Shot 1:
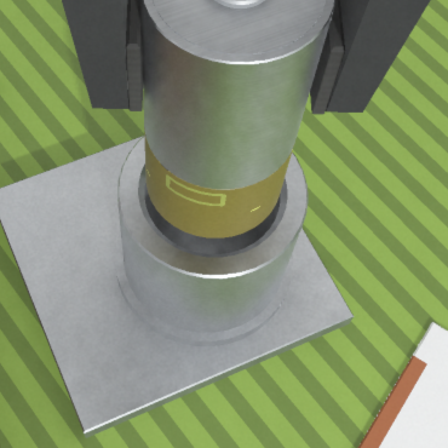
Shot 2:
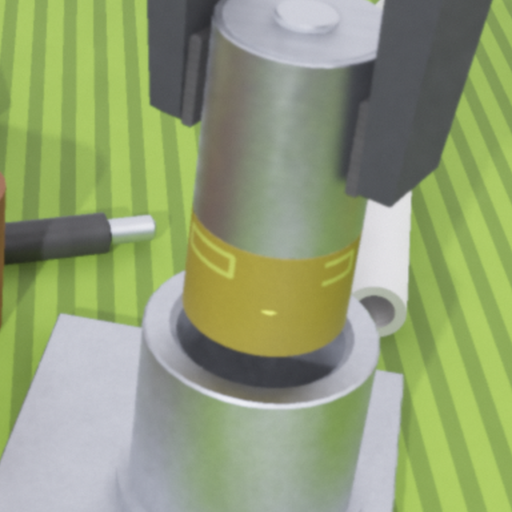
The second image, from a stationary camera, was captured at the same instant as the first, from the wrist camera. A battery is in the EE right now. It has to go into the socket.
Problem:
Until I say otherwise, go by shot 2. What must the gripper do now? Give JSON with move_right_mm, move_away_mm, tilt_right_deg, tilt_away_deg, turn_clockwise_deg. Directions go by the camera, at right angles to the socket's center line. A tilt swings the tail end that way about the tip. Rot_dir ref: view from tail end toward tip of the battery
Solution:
{"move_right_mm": 0.1, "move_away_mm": -0.1, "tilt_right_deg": 0, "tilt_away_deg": 0, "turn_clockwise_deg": 0}
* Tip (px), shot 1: [213, 178]
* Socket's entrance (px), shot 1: [212, 189]
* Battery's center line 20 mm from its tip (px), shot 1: [221, 117]
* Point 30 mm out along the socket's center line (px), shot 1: [224, 96]
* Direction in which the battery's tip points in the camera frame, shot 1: [-0.01, 0.42, 0.91]
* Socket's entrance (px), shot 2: [261, 327]
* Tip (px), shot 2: [264, 305]
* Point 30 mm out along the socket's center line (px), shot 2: [285, 167]
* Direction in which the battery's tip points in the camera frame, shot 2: [-0.09, 0.85, 0.52]
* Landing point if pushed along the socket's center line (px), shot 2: [261, 327]
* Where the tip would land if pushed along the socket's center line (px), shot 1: [212, 189]
